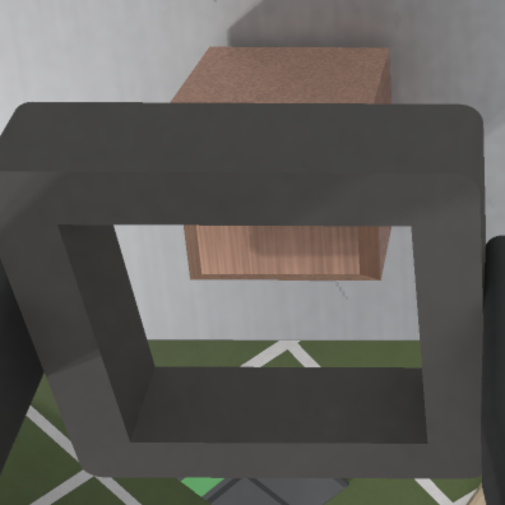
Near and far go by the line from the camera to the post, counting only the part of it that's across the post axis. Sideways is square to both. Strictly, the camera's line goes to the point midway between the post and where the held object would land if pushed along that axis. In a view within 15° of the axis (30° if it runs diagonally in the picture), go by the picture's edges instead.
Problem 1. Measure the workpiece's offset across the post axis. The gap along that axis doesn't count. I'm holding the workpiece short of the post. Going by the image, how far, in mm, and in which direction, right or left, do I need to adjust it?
2.4 mm, left

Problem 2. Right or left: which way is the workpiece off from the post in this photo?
It's off to the right.

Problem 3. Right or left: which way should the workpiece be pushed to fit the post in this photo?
It should be pushed to the left.

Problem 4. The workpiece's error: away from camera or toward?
Toward the camera.

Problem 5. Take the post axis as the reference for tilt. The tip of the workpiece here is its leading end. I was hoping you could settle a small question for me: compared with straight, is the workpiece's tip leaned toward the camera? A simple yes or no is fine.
Yes

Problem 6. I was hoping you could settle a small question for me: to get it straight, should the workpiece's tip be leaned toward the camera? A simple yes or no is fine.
No

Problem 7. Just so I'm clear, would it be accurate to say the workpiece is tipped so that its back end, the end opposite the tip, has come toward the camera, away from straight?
No

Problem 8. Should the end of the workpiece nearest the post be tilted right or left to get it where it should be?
right

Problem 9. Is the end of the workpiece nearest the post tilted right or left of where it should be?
left

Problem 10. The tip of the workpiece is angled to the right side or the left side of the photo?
It is angled to the left side.
